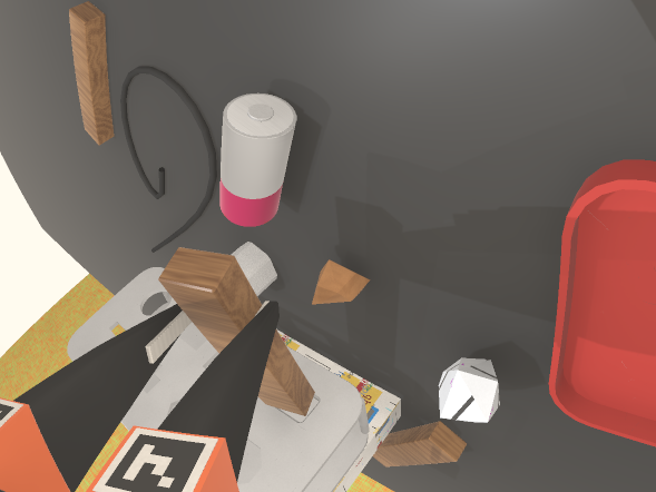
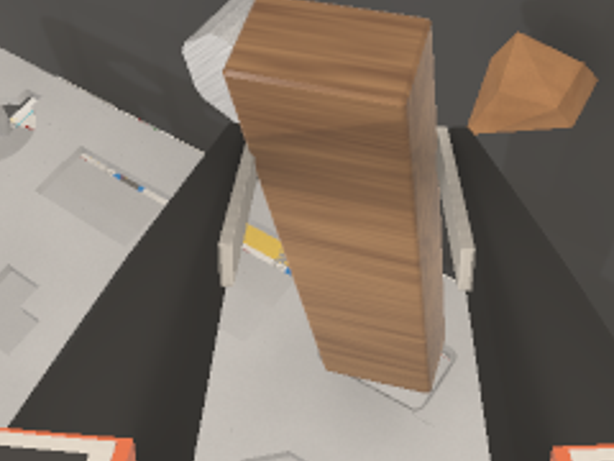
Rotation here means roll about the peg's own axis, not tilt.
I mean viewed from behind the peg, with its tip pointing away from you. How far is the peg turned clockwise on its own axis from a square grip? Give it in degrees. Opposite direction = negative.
15
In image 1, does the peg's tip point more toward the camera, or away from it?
away
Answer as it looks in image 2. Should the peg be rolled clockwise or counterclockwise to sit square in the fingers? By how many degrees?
counterclockwise, 15 deg
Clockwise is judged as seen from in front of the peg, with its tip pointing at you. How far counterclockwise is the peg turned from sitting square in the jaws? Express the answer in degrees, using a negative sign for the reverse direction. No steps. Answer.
15
